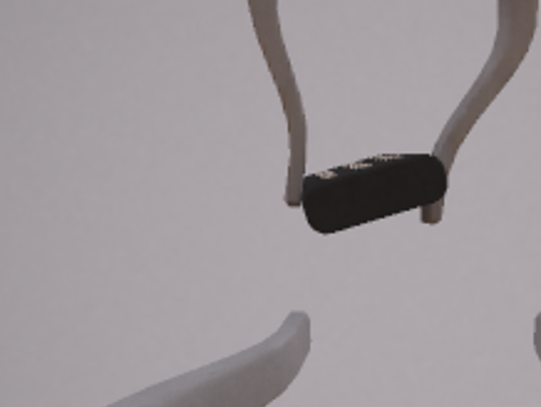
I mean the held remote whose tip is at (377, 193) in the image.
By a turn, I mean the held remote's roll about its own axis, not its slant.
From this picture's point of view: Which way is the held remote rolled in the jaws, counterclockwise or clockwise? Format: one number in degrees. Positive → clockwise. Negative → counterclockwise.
-23.7
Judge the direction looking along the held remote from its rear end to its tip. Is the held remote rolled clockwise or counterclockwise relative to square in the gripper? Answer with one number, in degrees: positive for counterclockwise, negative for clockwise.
-23.7
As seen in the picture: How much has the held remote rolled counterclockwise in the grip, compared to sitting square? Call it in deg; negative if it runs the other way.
+23.7
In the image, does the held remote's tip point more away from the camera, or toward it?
Toward
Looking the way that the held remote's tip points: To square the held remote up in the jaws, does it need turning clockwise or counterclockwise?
Counterclockwise
